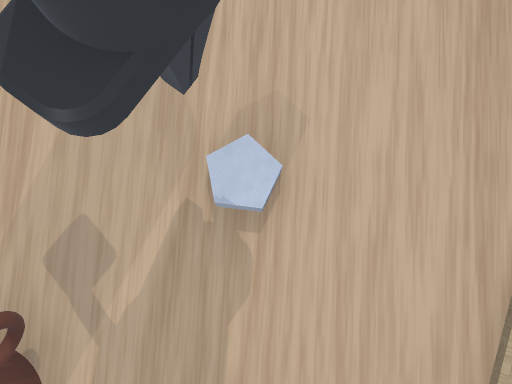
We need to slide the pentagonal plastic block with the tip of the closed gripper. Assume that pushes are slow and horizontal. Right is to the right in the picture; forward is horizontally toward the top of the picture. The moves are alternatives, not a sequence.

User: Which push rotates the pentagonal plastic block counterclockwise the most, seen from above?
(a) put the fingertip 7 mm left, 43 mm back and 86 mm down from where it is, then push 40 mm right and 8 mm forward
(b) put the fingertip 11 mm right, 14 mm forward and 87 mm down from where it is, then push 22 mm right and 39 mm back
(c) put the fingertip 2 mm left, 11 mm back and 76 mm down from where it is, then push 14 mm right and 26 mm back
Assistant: (c)
